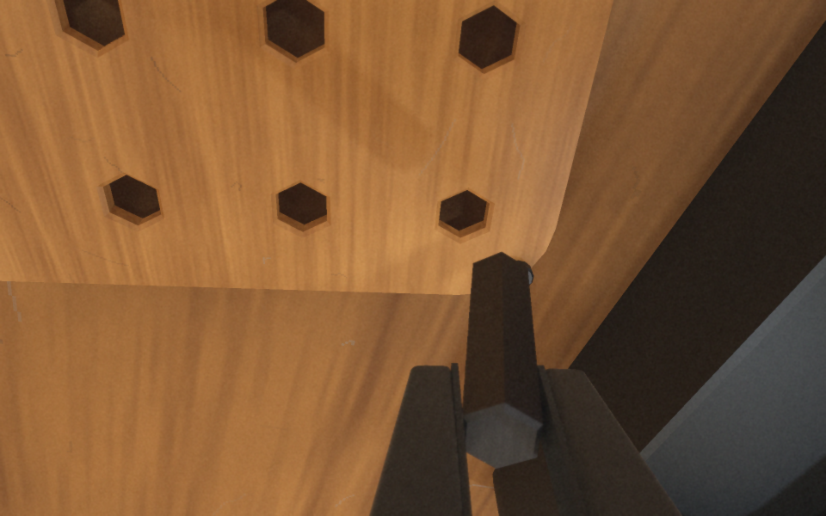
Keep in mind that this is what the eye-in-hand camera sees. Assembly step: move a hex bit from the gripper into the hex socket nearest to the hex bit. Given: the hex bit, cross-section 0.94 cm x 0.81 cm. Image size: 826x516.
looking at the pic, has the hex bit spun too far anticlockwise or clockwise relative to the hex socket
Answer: anticlockwise

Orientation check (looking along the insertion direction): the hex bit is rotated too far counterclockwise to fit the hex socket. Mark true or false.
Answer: True

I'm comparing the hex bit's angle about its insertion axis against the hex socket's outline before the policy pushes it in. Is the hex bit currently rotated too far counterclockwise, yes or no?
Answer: Yes.

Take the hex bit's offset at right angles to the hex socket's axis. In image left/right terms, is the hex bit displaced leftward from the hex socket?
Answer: No

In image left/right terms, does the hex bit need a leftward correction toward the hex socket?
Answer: Yes

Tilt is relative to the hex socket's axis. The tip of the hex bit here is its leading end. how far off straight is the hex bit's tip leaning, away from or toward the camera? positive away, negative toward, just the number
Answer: +8.8°

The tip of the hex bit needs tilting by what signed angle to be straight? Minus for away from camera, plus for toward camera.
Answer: +8.8°

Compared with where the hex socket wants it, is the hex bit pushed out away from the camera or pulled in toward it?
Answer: Pushed out

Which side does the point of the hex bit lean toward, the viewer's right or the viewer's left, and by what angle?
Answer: The viewer's right, 7.5°

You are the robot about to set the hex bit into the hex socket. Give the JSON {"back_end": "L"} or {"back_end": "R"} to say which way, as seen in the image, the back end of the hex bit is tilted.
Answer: {"back_end": "L"}

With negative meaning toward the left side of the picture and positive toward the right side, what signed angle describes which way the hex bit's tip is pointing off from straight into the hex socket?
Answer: +7.5°
